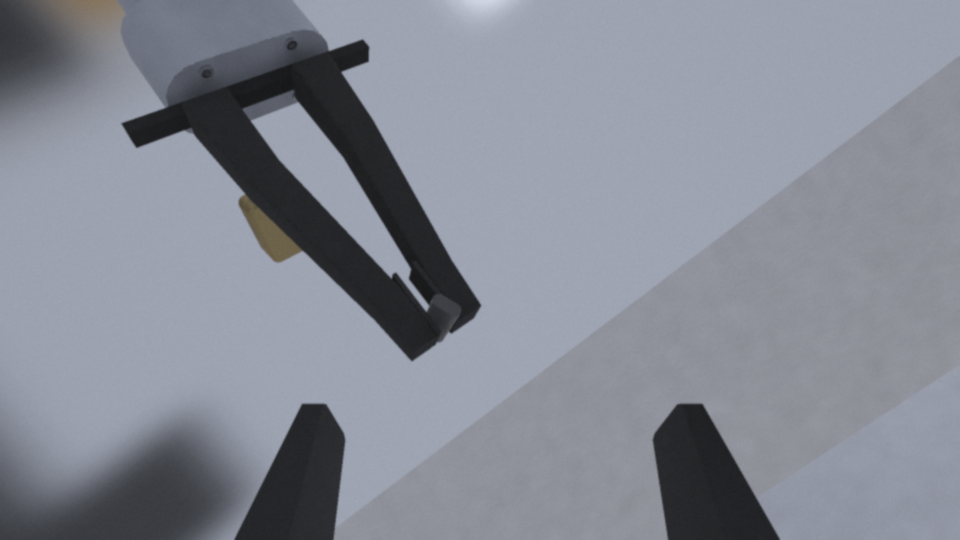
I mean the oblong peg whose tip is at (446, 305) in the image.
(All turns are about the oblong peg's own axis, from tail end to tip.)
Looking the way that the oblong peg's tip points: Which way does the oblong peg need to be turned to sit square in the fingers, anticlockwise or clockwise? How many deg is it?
anticlockwise, 23°
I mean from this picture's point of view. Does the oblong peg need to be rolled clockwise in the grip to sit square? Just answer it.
yes
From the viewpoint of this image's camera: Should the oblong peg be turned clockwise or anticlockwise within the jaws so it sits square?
clockwise
